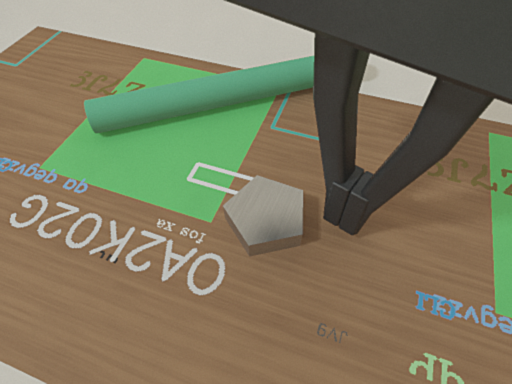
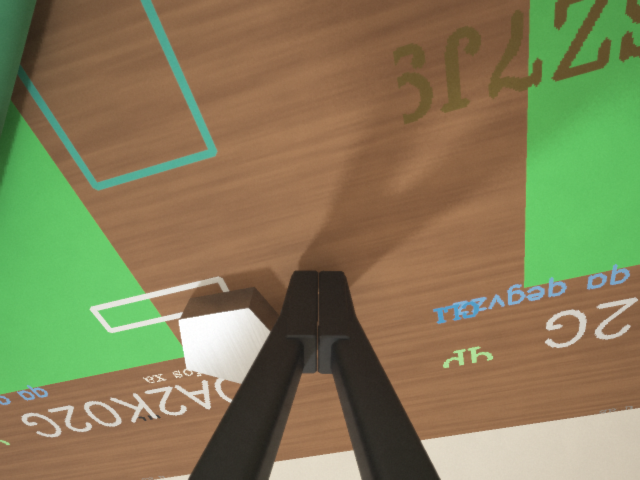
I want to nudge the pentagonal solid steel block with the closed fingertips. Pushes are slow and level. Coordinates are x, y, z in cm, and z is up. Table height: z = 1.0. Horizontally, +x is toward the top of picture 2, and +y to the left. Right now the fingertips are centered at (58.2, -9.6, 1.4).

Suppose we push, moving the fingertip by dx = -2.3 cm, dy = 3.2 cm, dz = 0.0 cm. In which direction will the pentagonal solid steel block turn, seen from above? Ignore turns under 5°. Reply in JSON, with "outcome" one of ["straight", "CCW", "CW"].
{"outcome": "straight"}

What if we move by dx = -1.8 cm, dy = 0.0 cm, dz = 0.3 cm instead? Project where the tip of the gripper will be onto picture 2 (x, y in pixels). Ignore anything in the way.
(318, 329)
